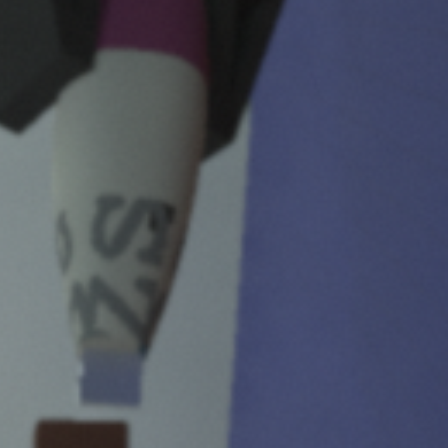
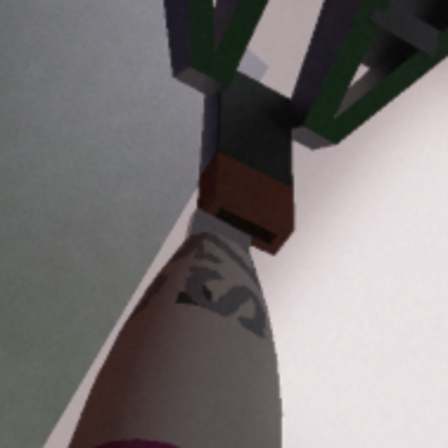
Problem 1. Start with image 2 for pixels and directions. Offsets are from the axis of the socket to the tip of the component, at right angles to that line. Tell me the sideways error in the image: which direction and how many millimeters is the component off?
Left, 2.3 mm
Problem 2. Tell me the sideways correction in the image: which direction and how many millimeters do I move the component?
Right, 2.3 mm
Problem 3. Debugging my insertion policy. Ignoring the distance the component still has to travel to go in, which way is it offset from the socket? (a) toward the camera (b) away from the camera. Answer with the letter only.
a
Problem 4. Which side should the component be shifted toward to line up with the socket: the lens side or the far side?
the far side
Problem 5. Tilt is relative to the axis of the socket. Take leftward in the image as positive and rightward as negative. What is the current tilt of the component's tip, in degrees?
-5°
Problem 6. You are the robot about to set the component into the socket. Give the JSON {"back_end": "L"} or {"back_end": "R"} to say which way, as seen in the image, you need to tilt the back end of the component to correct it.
{"back_end": "R"}
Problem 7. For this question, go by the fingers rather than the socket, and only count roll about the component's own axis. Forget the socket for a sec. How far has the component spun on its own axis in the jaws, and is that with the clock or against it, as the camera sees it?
32 degrees with the clock
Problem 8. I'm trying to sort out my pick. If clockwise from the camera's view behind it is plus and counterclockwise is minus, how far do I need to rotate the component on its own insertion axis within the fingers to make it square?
-32°
